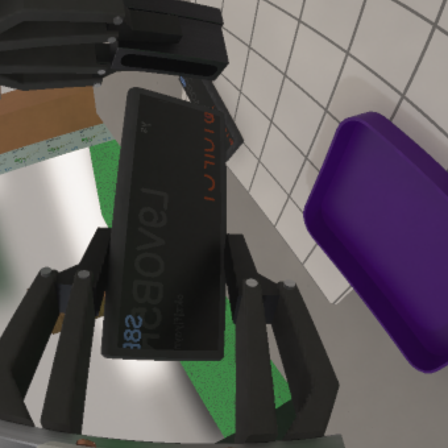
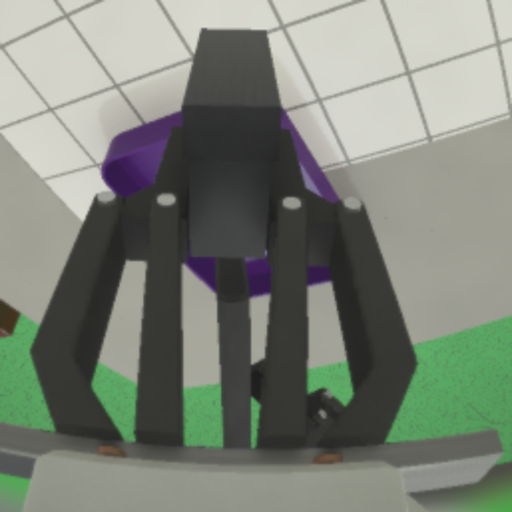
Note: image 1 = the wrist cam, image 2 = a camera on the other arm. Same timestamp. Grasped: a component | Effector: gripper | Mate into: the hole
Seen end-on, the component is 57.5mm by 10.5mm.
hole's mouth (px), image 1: (170, 65)
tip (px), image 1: (177, 102)
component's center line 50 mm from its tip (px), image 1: (174, 185)
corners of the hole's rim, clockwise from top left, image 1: (123, 53), (220, 66), (211, 77), (118, 65)
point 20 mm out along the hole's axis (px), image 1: (173, 94)
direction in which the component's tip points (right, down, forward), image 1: [0.06, -0.93, 0.36]
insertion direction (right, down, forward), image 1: [-0.07, -0.96, 0.26]
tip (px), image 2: (229, 254)
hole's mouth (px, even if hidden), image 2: (229, 194)
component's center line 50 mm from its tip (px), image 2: (233, 362)
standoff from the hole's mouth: 25.9 mm
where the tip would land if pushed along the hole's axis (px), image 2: (231, 192)
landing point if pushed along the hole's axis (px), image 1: (173, 65)
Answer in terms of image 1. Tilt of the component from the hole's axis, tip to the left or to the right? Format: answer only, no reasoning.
right
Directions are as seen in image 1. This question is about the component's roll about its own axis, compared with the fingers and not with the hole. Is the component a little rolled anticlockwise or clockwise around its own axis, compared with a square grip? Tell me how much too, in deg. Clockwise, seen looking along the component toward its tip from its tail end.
clockwise, 22.4 degrees
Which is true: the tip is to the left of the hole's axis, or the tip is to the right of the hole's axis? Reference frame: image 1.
right
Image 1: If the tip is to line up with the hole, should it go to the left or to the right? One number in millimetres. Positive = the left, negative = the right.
1.6
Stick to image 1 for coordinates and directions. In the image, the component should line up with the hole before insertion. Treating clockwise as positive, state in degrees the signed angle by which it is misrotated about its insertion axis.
+3.7°
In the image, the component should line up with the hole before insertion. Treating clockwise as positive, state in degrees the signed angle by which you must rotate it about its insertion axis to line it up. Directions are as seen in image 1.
-3.7°
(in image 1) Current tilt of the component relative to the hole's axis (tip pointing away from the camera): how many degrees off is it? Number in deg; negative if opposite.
6.8
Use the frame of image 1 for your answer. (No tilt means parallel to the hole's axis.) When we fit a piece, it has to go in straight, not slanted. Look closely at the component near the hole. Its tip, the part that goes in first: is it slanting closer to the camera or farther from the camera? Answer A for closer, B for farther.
B
